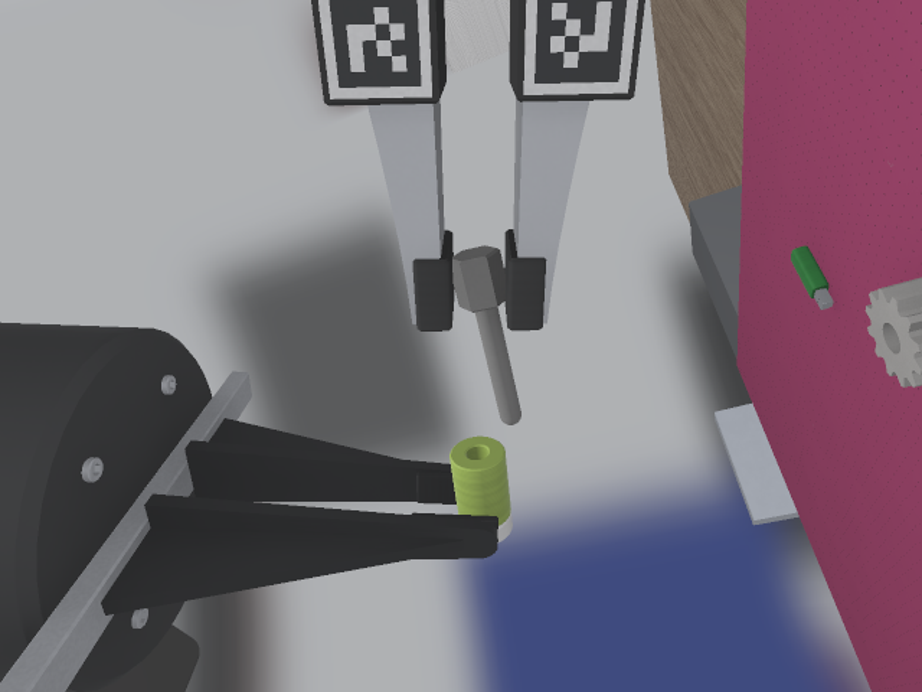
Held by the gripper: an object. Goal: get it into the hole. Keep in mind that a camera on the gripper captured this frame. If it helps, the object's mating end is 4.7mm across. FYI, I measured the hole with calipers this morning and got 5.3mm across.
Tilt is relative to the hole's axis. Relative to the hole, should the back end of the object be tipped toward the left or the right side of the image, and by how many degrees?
Toward the right side, 7 degrees
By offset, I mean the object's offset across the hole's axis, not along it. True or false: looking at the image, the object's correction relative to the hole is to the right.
False
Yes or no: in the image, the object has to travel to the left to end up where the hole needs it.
Yes
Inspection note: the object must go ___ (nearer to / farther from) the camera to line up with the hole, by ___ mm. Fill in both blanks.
Farther from, 5.3 mm
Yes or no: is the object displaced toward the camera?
Yes
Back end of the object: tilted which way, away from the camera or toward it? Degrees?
Away from the camera, 4°
